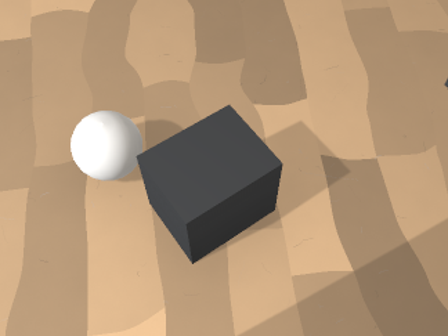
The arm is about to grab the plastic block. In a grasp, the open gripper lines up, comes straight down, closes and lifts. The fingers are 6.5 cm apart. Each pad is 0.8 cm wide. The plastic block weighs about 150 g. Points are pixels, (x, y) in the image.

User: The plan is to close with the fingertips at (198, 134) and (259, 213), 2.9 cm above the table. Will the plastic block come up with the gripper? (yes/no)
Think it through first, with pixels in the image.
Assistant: Way in: clear.
The fingers overlap it by 2.6 cm from their tips.
Width at the pads: 4.9 cm
Once gripped, the pads press on it head-on.
Weight: about 150 g
Center of mass: (210, 185), 1.3 cm horizontally from the middle of where it's gripped
The pads can hold that.
Answer: yes
